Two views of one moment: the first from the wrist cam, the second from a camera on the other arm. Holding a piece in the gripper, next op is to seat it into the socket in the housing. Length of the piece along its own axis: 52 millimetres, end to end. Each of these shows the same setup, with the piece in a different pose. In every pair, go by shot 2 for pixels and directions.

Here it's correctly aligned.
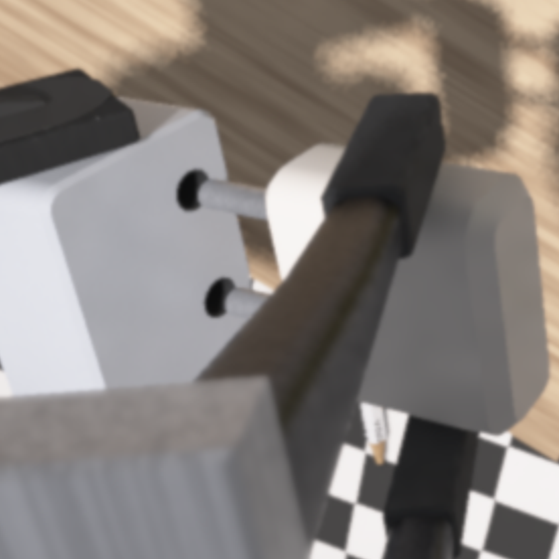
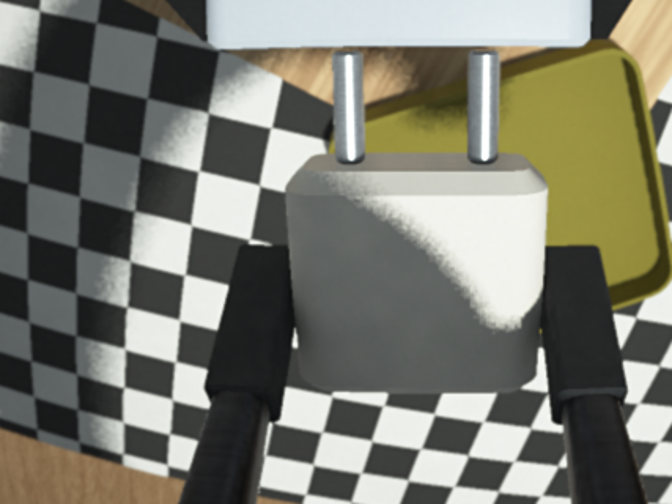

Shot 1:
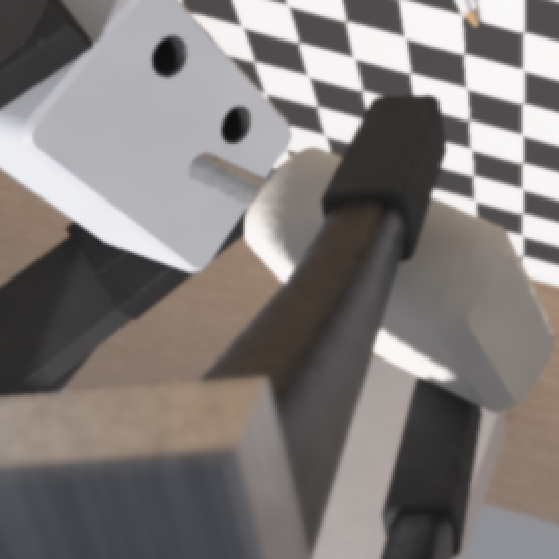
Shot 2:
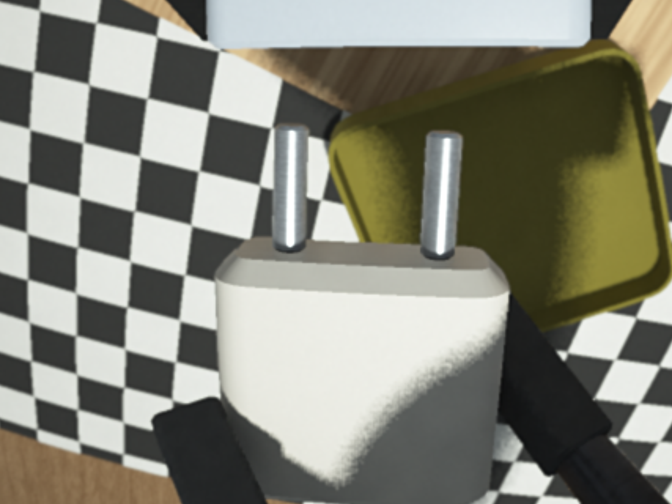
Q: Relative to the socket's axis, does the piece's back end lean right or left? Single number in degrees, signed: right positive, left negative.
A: -4
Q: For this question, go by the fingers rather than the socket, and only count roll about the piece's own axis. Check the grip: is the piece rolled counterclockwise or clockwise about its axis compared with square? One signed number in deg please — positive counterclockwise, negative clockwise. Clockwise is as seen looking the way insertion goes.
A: 29
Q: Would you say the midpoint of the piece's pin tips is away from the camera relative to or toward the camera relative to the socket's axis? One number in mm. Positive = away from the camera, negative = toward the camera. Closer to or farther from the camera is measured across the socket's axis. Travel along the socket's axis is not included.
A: -13
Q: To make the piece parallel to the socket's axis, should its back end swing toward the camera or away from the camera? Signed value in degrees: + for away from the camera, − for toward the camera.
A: 5
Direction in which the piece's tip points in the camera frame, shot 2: [0.06, -0.98, -0.17]

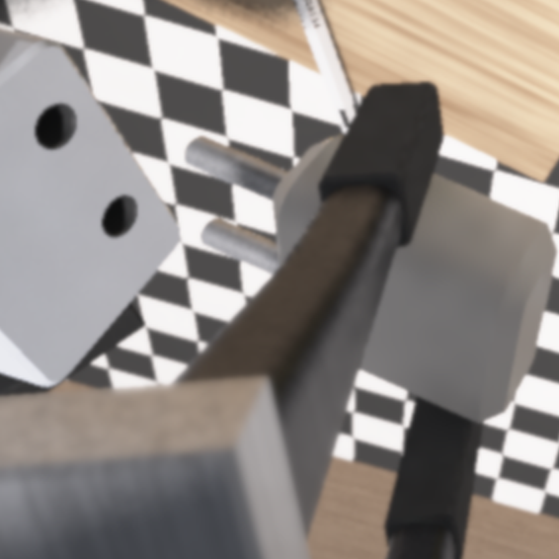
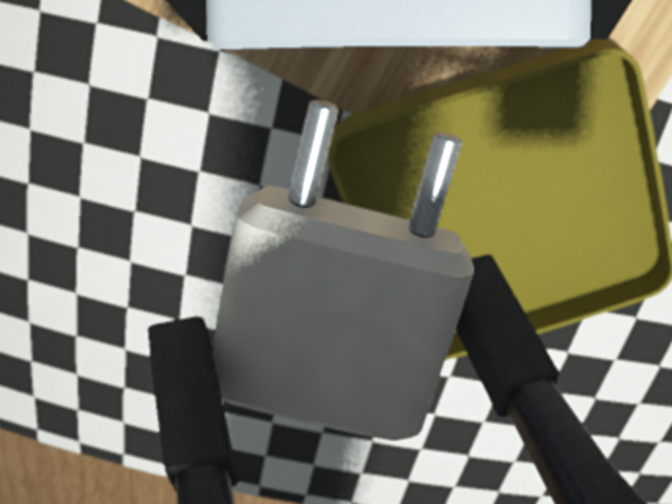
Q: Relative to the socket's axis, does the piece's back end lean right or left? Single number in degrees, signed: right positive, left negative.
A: -16
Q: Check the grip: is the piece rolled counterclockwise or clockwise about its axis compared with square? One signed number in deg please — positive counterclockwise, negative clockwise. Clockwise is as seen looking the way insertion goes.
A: 18
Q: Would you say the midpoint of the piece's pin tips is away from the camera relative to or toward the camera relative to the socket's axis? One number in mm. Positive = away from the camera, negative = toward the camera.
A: 5
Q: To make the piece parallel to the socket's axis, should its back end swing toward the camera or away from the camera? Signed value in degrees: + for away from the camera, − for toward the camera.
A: 0
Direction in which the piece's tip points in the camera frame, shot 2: [0.27, -0.94, -0.23]

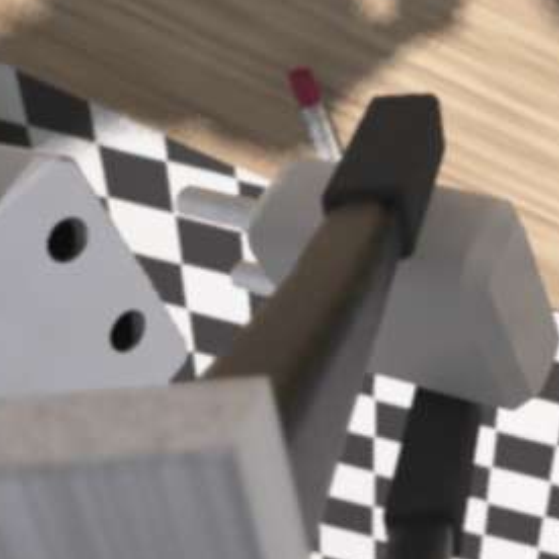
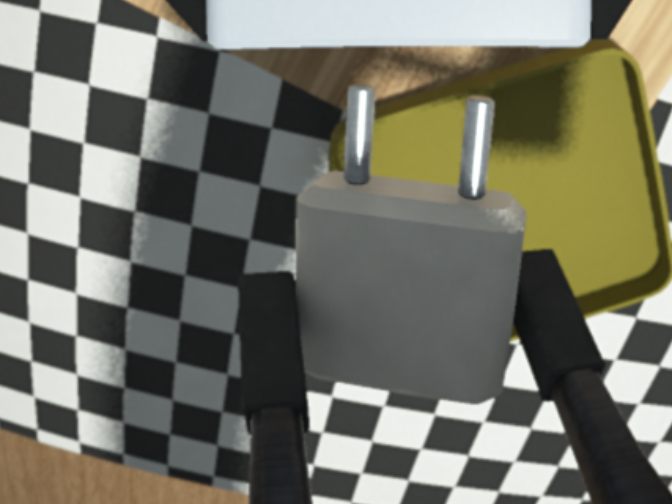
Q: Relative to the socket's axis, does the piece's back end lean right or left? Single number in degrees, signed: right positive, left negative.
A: -5
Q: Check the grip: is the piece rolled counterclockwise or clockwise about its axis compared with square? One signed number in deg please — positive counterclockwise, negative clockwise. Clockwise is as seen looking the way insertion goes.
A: 23
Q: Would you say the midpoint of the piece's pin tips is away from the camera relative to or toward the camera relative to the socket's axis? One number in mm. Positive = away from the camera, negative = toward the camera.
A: 12
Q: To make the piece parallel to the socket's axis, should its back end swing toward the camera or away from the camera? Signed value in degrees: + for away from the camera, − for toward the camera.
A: 0
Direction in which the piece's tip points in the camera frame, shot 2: [0.08, -0.96, -0.25]

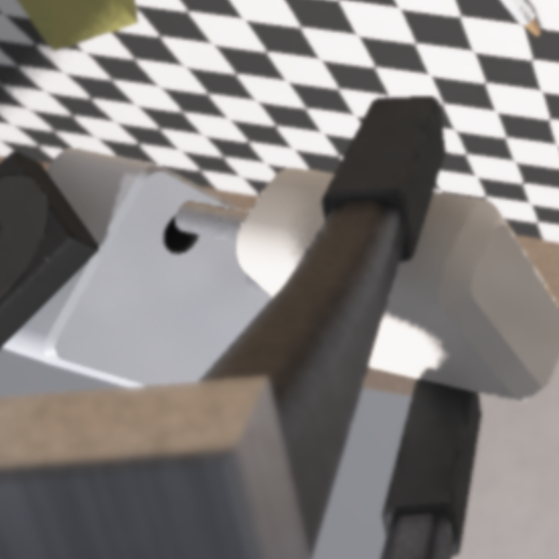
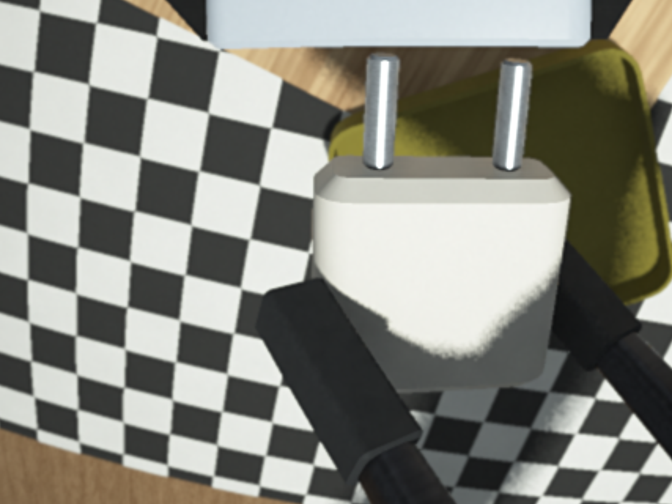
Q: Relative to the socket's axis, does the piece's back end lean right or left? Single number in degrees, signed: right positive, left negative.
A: -4
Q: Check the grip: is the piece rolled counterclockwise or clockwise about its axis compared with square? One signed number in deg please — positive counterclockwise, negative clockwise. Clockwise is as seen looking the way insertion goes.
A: 29
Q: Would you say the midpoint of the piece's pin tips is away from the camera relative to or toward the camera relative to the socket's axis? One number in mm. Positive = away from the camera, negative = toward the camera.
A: 0
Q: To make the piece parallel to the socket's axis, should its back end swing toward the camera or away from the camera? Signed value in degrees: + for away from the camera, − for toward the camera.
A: -3
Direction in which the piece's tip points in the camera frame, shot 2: [0.07, -0.95, -0.30]

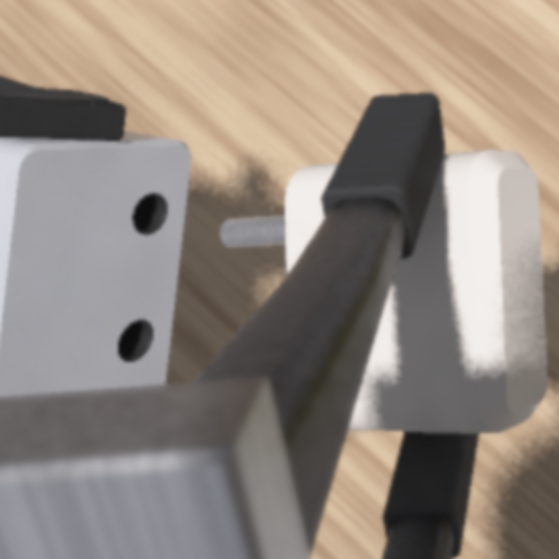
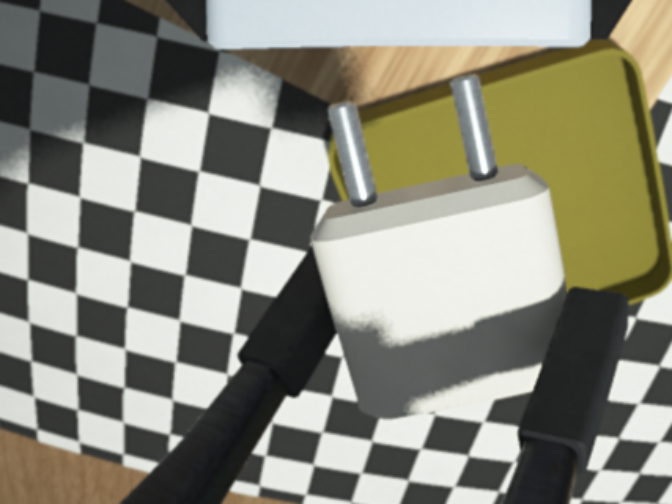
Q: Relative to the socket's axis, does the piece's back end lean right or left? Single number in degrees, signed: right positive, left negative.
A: 12
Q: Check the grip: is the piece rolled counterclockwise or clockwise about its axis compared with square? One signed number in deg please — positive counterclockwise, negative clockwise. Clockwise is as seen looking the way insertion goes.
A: -27
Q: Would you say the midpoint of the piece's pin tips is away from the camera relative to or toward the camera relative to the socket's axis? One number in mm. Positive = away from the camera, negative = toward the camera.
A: 8
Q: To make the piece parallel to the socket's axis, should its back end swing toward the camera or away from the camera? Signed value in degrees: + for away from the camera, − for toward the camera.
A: 4
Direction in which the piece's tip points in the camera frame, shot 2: [-0.21, -0.96, -0.20]
